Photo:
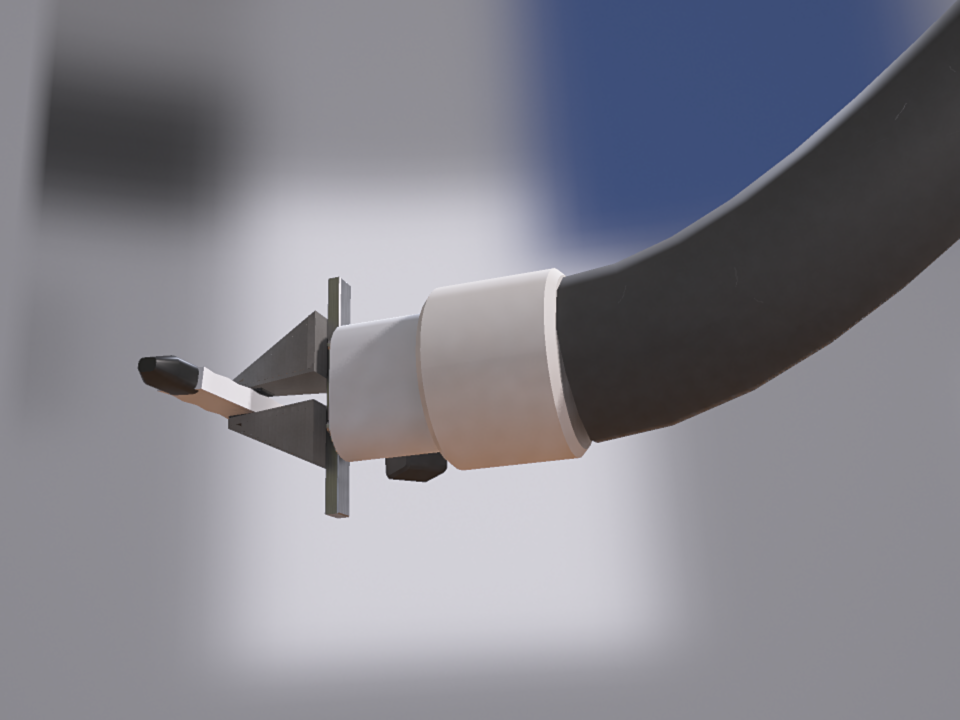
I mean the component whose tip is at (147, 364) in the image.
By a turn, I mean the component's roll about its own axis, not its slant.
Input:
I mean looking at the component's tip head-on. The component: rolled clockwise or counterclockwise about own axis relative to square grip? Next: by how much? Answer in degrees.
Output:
5° clockwise

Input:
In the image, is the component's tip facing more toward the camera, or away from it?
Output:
Toward
